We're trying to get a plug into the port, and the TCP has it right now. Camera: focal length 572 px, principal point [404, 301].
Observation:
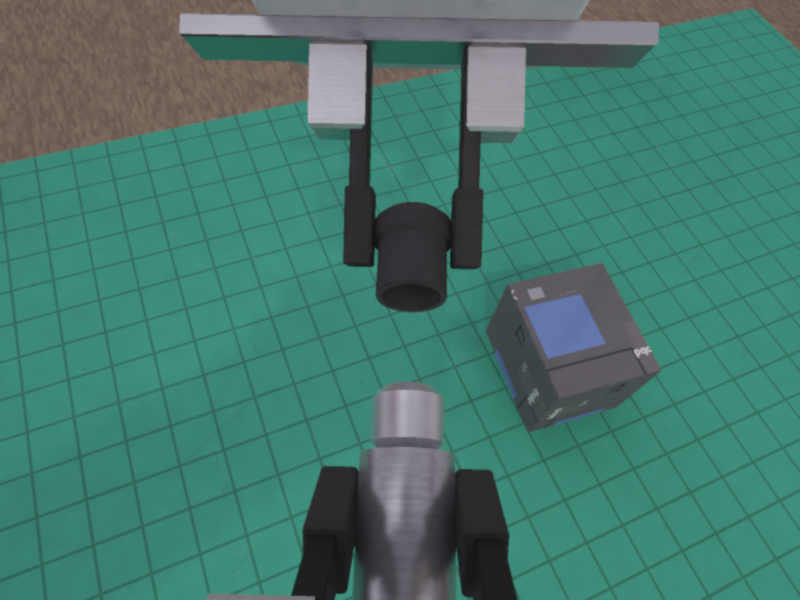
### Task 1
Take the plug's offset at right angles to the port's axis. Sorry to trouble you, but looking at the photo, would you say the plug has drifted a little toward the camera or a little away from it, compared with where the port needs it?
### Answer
toward
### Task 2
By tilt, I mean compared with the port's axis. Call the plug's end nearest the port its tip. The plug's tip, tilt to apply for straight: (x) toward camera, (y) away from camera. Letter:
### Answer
y
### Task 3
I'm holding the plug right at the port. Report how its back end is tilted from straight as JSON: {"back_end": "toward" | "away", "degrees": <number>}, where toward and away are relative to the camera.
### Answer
{"back_end": "away", "degrees": 3}
